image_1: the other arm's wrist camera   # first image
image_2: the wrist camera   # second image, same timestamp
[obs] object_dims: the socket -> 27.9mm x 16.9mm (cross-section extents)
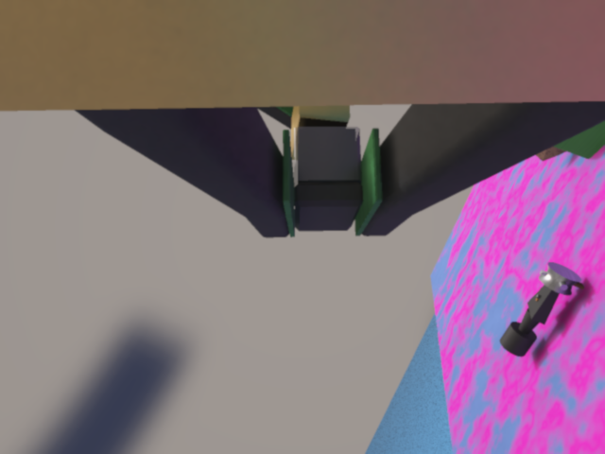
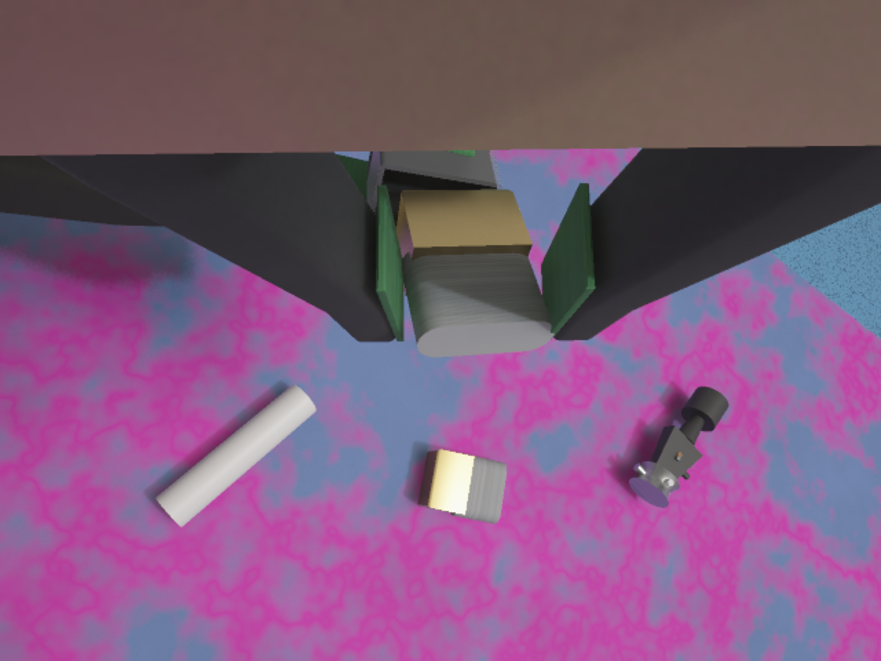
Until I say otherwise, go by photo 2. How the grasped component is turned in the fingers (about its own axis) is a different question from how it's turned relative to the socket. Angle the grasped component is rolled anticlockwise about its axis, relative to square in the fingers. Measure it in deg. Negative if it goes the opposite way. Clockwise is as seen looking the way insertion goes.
-9.8
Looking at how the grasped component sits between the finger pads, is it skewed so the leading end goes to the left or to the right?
Left
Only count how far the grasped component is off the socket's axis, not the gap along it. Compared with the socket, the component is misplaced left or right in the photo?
Right
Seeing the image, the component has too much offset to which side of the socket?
The right
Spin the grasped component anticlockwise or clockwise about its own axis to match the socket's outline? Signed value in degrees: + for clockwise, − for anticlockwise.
+6.3
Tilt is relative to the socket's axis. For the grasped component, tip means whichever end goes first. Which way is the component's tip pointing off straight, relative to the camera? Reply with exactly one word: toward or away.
toward
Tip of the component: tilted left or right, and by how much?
Left by 5.5°
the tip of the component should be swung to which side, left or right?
right
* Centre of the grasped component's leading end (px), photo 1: (317, 142)
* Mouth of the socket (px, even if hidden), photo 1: (323, 149)
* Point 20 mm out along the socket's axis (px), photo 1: (322, 94)
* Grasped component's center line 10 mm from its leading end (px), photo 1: (318, 117)
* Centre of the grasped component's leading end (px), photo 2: (451, 214)
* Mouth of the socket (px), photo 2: (433, 206)
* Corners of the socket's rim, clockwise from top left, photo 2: (384, 168), (497, 187), (476, 239), (371, 223)
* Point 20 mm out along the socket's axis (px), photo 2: (440, 261)
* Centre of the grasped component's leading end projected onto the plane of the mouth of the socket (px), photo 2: (449, 202)
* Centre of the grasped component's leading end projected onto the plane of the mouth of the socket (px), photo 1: (318, 154)
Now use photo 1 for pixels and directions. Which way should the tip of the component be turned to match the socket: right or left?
Right
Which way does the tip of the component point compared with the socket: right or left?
Left
